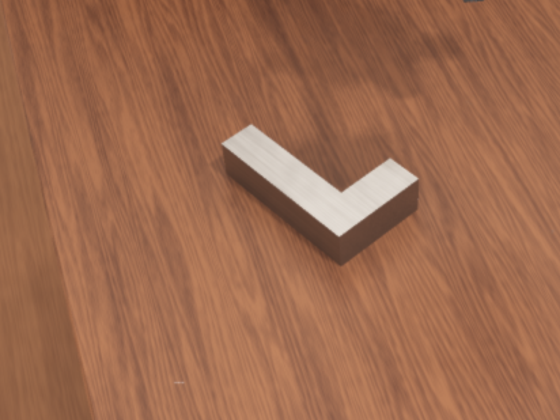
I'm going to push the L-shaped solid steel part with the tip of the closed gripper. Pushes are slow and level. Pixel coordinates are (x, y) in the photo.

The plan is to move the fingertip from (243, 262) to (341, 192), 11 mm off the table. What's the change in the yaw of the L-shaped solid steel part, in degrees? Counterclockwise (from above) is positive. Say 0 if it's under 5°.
34
